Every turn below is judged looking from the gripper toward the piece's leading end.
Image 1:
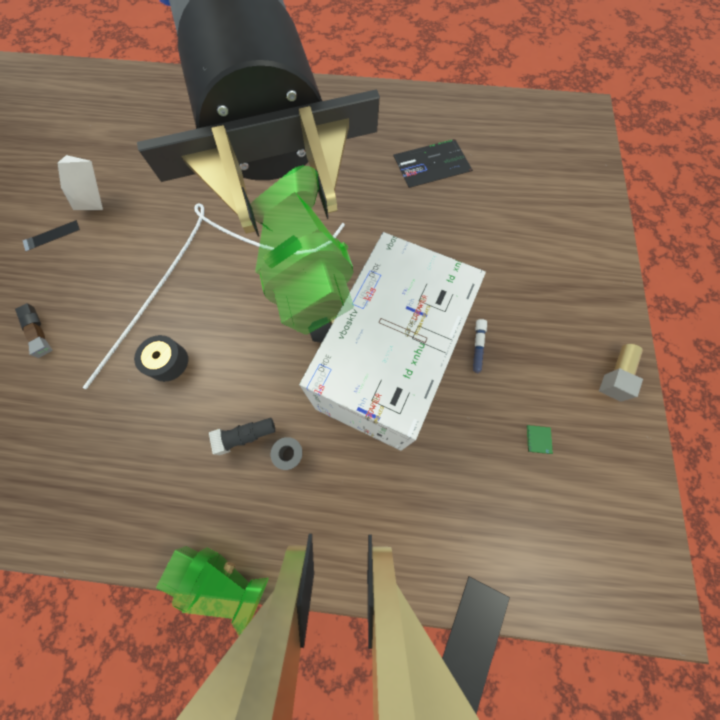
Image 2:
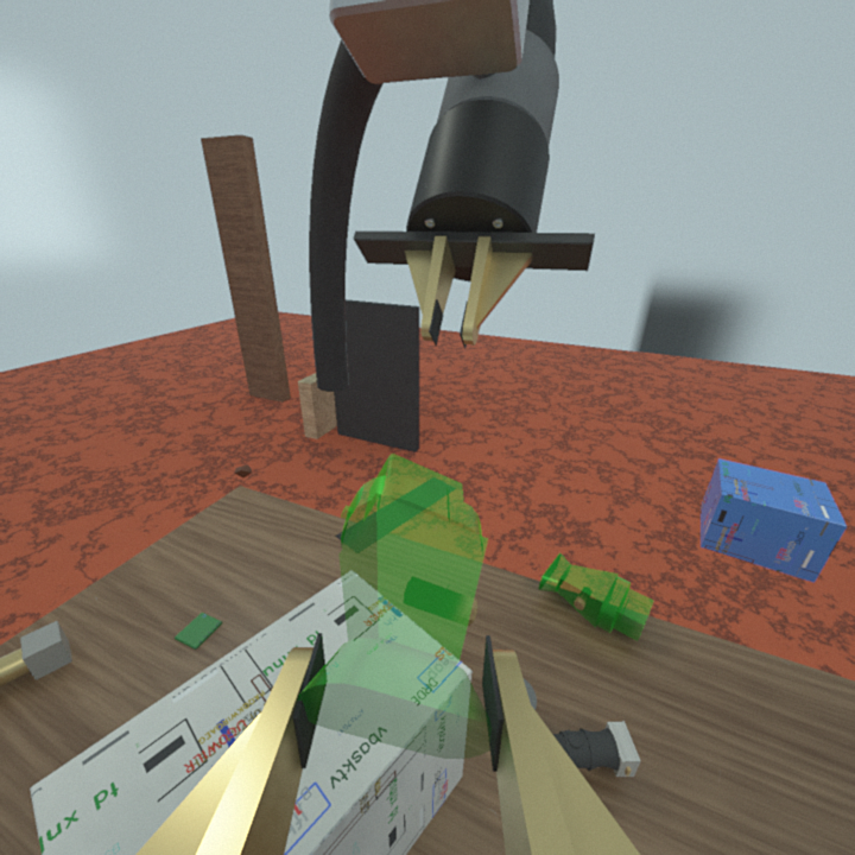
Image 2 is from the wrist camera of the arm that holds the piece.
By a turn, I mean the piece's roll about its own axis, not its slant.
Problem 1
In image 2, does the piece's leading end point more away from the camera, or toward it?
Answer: Away
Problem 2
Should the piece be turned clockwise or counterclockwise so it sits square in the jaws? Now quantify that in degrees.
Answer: Counterclockwise, 27°
